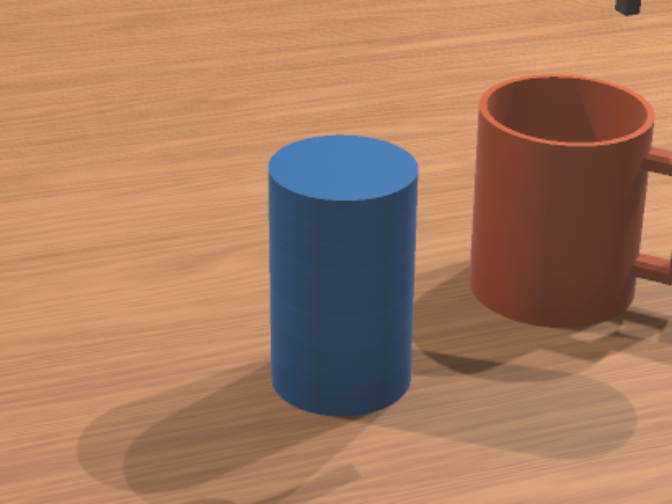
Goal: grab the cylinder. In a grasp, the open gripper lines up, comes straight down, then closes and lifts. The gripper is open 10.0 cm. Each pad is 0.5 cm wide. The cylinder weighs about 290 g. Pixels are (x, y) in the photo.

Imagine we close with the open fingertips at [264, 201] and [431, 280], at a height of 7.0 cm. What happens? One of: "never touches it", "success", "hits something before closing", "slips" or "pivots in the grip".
success
